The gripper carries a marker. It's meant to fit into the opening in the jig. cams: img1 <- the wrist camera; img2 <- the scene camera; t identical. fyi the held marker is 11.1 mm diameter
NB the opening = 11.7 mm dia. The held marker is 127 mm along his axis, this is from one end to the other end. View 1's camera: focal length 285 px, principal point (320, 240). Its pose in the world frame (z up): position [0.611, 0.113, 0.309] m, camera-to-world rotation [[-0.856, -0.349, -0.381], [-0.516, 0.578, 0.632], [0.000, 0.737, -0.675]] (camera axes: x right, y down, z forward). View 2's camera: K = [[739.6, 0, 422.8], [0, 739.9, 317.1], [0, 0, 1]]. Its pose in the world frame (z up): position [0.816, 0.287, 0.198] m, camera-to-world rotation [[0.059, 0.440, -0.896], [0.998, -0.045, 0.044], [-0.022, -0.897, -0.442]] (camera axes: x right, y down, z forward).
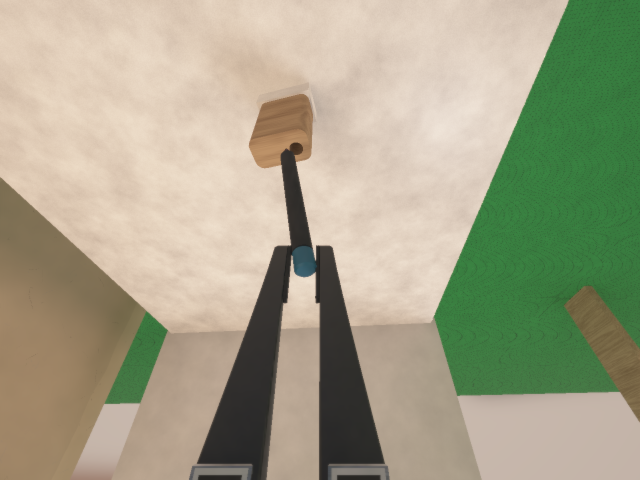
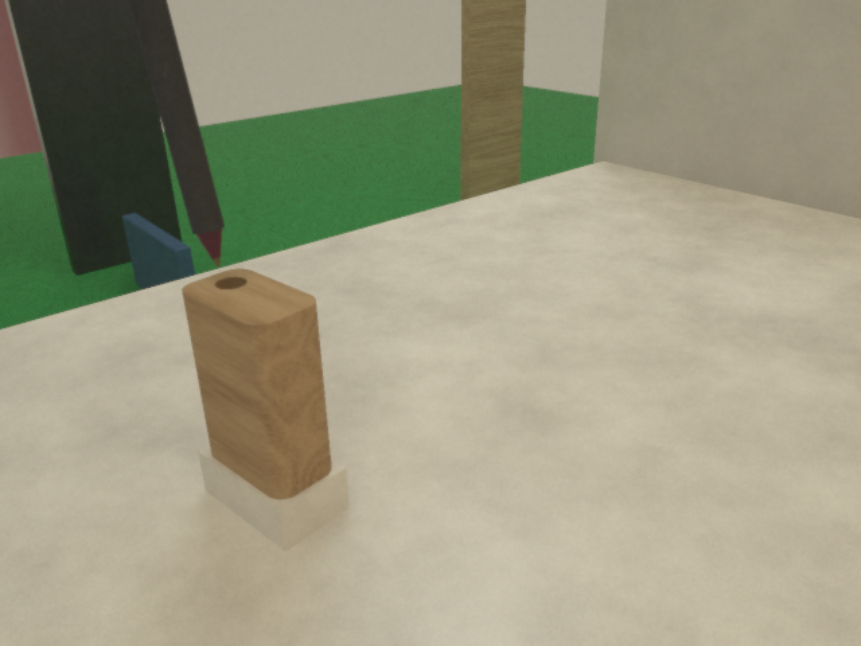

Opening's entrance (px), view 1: (296, 148)
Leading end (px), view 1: (286, 148)
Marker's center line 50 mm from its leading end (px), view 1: (291, 183)
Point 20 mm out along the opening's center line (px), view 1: (294, 161)
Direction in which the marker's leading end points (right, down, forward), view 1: [-0.16, -0.69, 0.71]
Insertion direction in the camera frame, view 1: [0.00, -0.74, 0.68]
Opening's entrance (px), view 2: (230, 283)
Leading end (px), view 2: (218, 266)
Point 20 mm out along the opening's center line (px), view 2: (223, 231)
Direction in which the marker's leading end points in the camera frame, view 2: [0.16, 0.93, 0.35]
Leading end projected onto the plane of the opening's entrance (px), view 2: (222, 293)
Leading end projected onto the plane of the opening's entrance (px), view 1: (287, 142)

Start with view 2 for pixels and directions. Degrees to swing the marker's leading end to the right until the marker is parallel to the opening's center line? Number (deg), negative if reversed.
-6

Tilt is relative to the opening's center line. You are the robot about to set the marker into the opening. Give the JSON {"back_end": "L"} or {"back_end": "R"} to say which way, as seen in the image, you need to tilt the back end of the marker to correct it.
{"back_end": "R"}

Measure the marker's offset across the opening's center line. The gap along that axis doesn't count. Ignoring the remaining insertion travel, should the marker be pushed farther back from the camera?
Yes.

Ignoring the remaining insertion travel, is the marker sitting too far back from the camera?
No.

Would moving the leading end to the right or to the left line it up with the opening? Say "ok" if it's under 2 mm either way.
Right

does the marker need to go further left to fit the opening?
no

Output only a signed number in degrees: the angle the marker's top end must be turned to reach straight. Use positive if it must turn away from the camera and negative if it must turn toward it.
-8
